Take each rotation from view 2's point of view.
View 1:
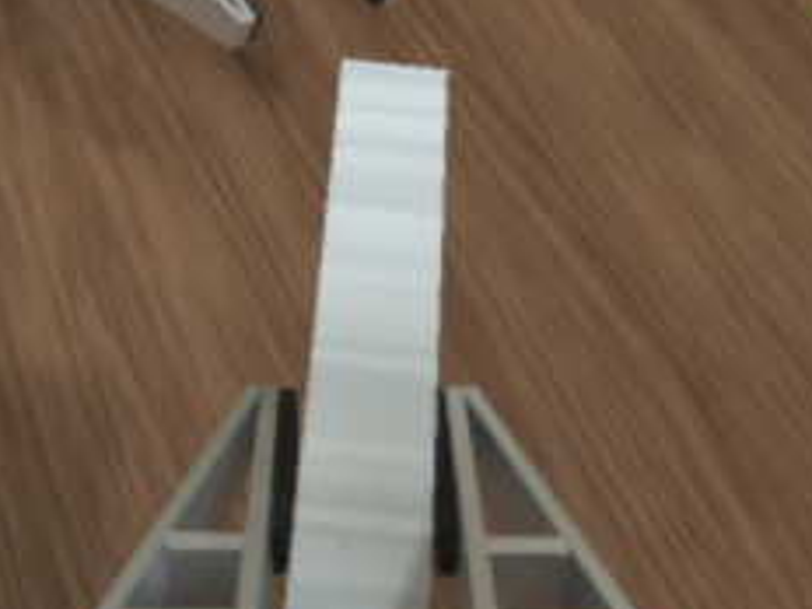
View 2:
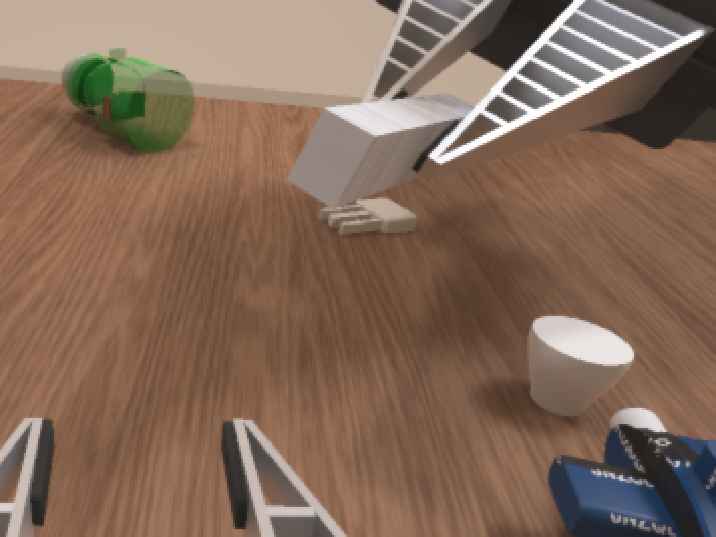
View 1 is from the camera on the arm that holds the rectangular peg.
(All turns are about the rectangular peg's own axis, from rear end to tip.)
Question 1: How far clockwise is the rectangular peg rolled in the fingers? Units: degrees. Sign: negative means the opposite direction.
-4.1
